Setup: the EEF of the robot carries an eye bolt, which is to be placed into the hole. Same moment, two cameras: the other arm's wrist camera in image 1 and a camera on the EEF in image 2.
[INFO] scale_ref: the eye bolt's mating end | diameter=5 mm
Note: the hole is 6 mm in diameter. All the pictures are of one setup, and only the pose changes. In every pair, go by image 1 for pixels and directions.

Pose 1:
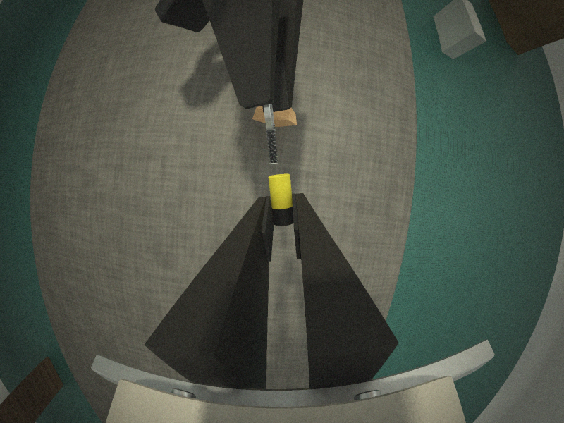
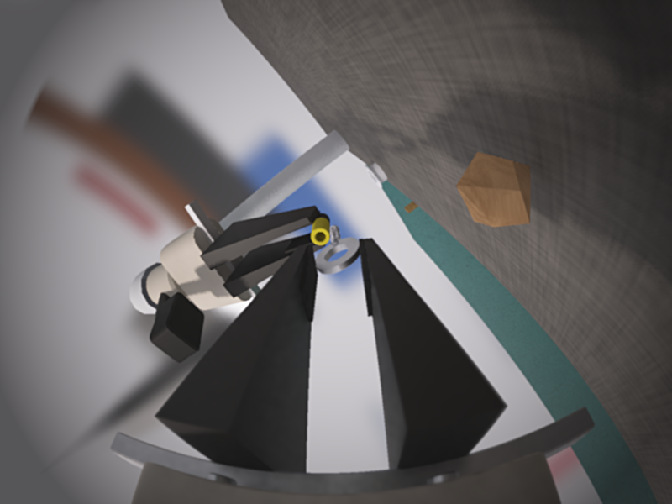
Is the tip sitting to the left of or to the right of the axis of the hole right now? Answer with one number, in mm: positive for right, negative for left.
-2.0
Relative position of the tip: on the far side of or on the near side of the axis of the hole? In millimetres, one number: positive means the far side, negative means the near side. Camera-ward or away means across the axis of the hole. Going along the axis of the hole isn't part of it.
10.0
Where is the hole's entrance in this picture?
(279, 175)
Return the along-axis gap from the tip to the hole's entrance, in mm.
5.5 mm

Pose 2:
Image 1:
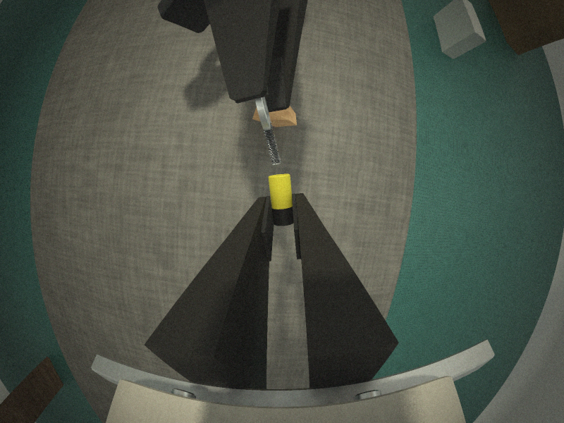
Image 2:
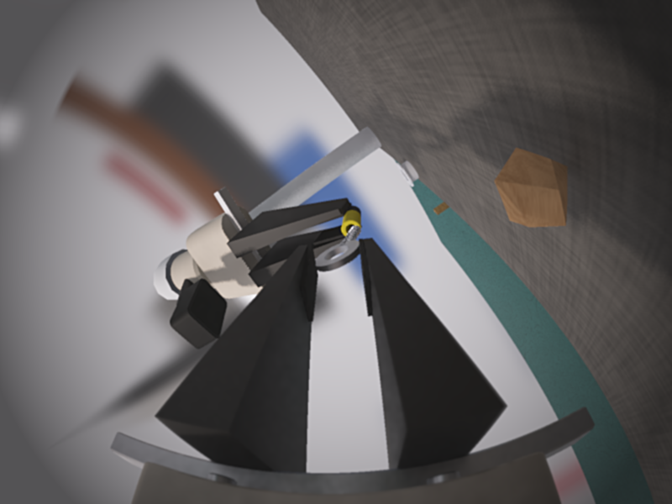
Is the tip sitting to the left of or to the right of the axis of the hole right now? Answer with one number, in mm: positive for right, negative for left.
-0.6
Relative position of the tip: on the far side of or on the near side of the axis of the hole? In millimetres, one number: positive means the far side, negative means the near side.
3.9
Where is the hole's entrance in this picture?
(279, 175)
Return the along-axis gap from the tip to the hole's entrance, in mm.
5.7 mm

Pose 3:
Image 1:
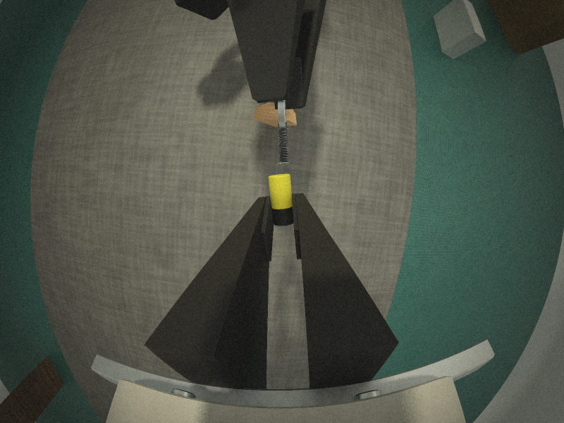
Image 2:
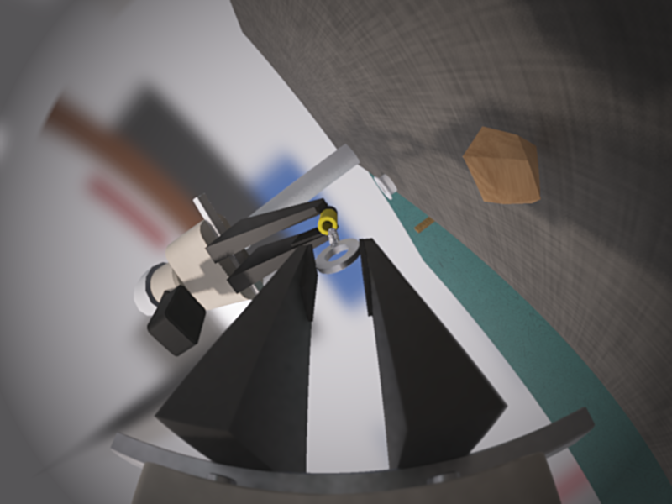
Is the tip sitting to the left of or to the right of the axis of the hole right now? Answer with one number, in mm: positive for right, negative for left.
2.9
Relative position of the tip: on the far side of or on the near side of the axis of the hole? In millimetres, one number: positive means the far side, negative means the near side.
1.7
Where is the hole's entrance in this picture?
(279, 175)
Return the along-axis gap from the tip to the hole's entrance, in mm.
5.3 mm

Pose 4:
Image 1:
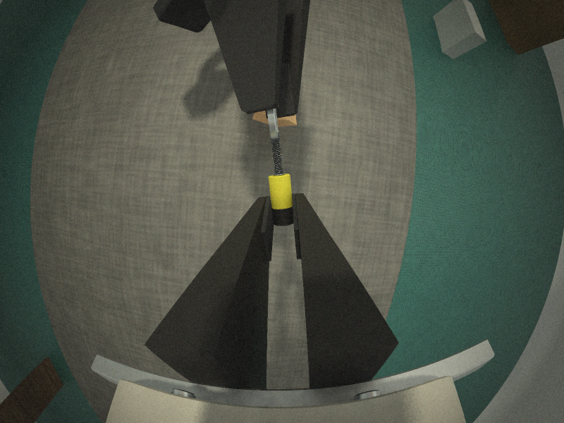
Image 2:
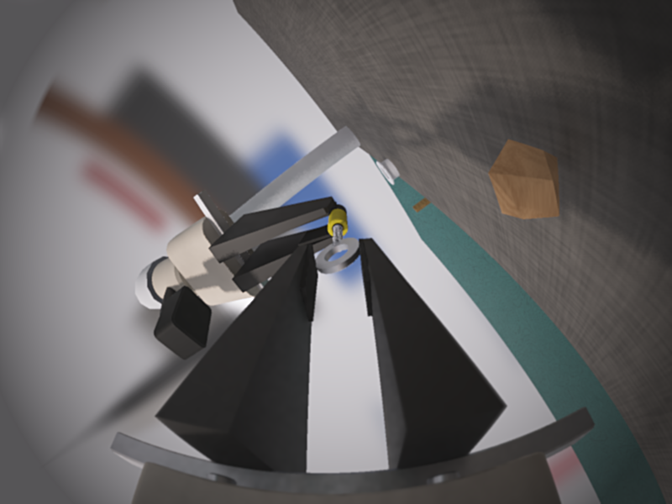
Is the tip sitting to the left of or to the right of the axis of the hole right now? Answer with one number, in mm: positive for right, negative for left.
0.0
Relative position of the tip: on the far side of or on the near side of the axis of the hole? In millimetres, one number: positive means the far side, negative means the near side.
0.0
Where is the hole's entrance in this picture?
(279, 175)
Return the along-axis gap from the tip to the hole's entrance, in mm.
0.2 mm

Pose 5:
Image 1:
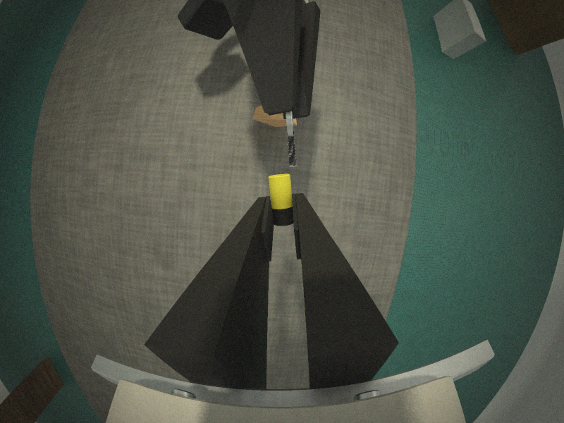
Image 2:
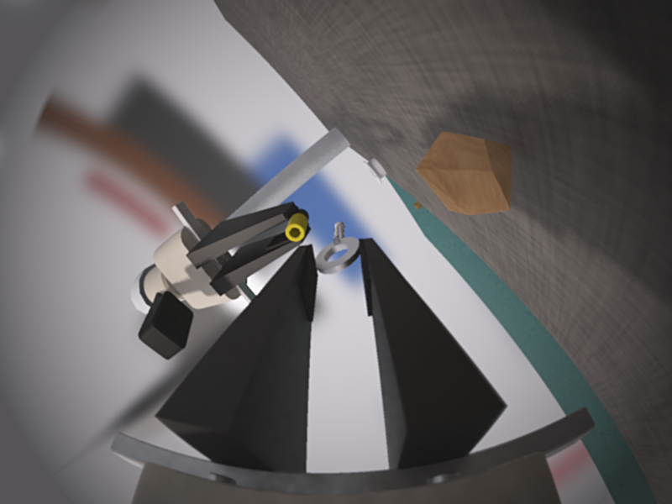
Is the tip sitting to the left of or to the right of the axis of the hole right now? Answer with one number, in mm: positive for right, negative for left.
7.8
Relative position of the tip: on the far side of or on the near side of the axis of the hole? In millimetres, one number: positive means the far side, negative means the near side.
23.3
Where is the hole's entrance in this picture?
(279, 175)
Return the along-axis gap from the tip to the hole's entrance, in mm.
2.5 mm
